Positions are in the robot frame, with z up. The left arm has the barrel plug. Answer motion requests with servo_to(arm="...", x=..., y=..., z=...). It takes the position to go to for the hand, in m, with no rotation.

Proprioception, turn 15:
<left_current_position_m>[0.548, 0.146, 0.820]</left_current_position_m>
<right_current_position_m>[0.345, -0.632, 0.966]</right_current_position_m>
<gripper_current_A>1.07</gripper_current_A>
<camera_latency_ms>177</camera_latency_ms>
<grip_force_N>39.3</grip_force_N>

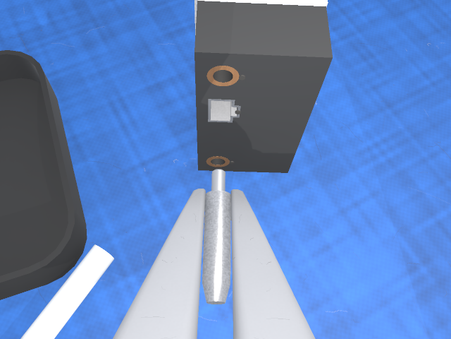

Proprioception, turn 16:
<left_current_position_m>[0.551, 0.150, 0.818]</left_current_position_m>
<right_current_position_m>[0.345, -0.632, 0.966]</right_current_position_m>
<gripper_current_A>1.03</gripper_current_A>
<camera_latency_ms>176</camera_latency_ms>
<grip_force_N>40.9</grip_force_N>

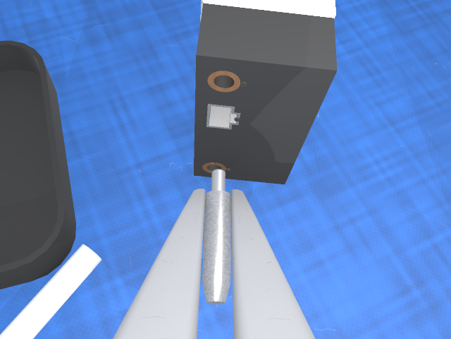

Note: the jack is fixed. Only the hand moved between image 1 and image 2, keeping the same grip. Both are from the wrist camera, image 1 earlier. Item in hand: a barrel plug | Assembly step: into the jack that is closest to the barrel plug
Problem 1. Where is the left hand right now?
[0.551, 0.150, 0.818]
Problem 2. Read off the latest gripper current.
1.03 A
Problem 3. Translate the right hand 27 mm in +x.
servo_to(arm="right", x=0.372, y=-0.632, z=0.966)
